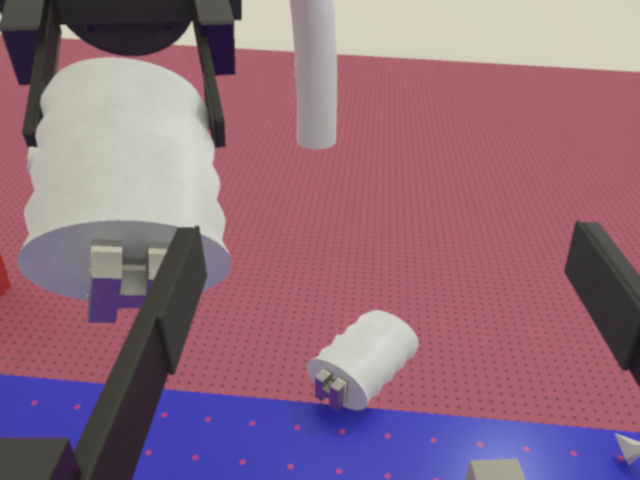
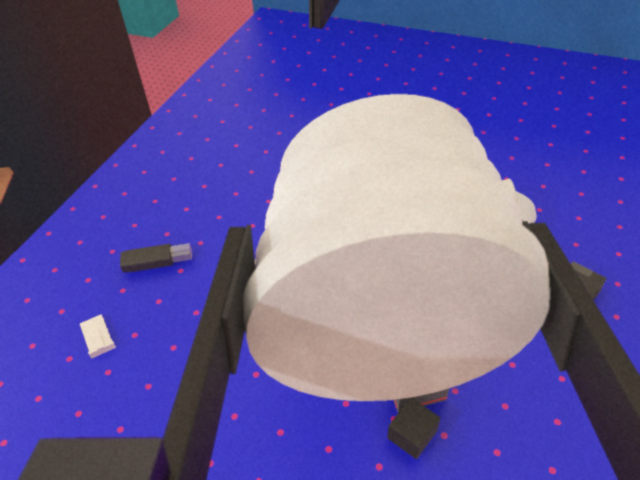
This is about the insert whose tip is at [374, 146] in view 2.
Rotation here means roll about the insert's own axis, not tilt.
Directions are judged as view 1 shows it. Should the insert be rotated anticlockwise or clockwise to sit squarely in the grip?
anticlockwise

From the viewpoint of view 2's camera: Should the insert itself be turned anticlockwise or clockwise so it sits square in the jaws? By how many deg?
14 degrees clockwise

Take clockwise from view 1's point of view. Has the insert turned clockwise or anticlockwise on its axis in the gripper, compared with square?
clockwise

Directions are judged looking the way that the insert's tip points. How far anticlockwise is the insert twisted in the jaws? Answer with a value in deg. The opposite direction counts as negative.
14
